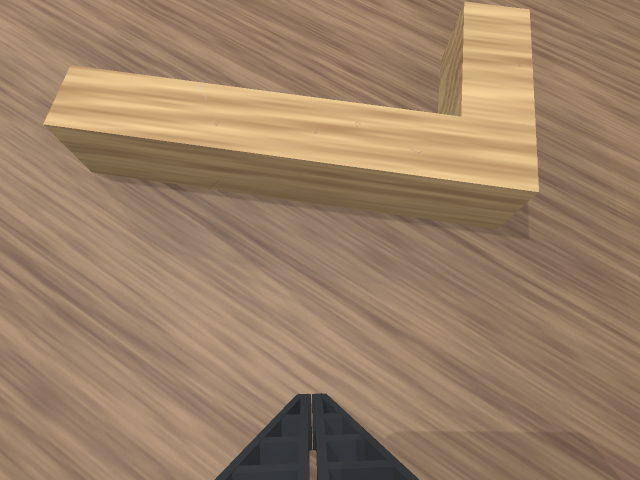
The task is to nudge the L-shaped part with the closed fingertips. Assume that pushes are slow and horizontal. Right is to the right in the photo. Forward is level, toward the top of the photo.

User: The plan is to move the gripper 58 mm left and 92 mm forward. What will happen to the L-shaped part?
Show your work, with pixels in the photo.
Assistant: The push goes from [311, 402] to [140, 106].
In the photo, it goes mostly up.
The center of mass is at [344, 134]. Projected to the push's height, it's at [342, 150].
The push's line passes left of the center of mass.
Pushing up, left of the center of mass, turns it clockwise.
Answer: It slides, and turns clockwise by about 15° (seen from above).

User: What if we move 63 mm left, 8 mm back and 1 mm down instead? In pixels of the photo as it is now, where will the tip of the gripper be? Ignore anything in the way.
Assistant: [62, 434]
